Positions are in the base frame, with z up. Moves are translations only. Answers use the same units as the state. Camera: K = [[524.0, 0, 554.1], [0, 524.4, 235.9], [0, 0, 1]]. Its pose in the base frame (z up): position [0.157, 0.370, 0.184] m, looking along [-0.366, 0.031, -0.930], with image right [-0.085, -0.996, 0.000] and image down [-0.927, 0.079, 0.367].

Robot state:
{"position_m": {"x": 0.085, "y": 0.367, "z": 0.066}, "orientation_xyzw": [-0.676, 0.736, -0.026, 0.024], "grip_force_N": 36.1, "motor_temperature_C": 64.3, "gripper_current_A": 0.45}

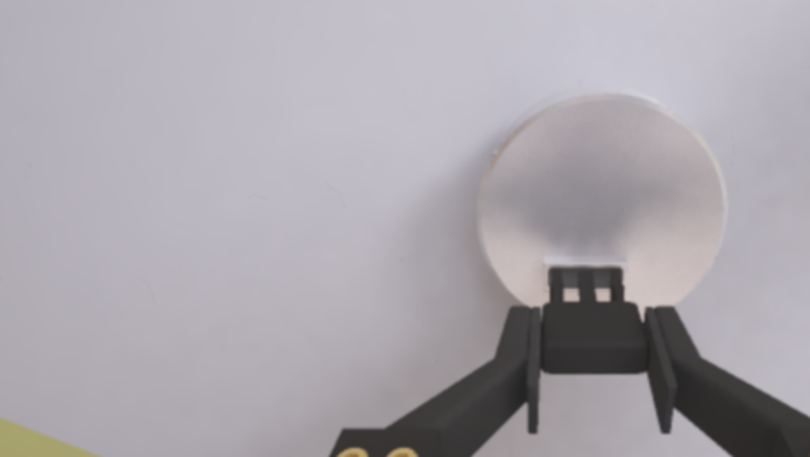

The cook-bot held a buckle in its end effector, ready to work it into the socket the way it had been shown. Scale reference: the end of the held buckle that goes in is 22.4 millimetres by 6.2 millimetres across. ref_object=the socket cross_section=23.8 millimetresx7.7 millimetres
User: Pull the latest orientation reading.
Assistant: [-0.676, 0.736, -0.026, 0.024]
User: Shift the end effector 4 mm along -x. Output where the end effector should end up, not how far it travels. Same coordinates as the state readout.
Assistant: {"x": 0.081, "y": 0.367, "z": 0.066}
